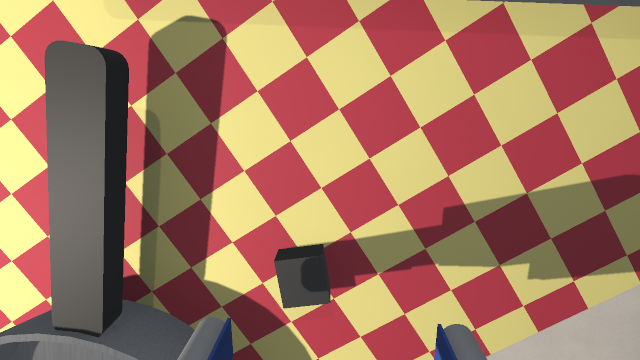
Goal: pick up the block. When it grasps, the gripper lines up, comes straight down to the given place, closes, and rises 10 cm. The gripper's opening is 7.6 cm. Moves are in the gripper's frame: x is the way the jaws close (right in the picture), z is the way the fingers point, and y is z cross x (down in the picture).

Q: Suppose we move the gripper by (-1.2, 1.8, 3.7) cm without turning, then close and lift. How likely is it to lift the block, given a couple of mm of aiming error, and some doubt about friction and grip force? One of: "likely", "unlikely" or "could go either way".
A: unlikely

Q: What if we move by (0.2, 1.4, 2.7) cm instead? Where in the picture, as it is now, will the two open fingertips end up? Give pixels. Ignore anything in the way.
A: (254, 322) and (420, 327)

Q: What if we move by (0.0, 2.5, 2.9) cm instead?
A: (252, 341) and (413, 346)

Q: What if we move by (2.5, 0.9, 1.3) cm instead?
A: (301, 336) and (486, 341)

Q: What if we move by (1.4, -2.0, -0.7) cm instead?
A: (262, 302) and (488, 308)

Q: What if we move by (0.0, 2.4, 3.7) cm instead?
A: (256, 328) and (409, 332)

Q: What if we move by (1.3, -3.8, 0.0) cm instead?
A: (262, 243) and (483, 247)

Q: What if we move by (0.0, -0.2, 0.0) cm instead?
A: (232, 332) and (435, 338)

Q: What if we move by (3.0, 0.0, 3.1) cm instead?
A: (315, 293) and (482, 297)
